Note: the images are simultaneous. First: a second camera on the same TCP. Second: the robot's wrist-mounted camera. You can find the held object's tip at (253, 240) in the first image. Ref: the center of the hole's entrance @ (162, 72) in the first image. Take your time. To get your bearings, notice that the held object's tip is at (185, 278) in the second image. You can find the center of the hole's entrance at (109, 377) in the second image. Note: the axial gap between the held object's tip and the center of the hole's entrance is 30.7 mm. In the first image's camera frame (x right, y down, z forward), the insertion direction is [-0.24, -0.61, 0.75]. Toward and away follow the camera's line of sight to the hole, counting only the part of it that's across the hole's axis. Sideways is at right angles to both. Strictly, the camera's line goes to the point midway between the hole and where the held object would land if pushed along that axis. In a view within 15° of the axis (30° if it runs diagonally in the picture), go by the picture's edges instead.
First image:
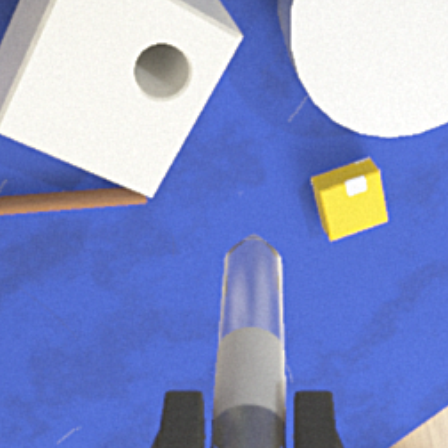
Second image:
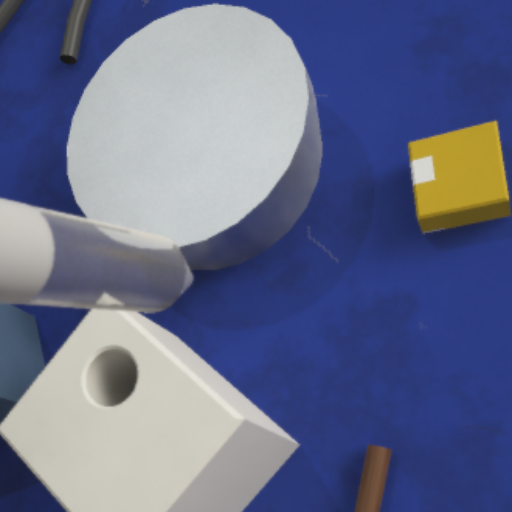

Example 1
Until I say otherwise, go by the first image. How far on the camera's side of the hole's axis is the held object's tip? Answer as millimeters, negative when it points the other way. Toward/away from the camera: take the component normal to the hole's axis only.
-32.4

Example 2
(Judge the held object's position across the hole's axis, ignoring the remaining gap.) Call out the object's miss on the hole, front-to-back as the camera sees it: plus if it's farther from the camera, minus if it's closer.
+32.4 mm

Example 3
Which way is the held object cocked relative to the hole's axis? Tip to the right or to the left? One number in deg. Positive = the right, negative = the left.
12

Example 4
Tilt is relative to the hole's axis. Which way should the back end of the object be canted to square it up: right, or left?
It should be canted right.

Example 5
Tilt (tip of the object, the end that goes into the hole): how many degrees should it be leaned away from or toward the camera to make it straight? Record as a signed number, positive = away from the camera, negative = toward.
-8°

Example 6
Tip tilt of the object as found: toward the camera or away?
As found, the tip is tilted 8° away from the camera.

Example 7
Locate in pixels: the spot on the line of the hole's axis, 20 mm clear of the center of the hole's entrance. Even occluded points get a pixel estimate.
(176, 106)

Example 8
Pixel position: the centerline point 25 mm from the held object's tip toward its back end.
(252, 298)

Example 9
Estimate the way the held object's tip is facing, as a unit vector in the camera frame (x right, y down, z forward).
[0.00, -0.59, 0.81]

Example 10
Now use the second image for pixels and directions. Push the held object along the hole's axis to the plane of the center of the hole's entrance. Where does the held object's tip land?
(244, 324)

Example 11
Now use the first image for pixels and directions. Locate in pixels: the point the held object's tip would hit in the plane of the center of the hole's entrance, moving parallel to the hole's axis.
(225, 179)
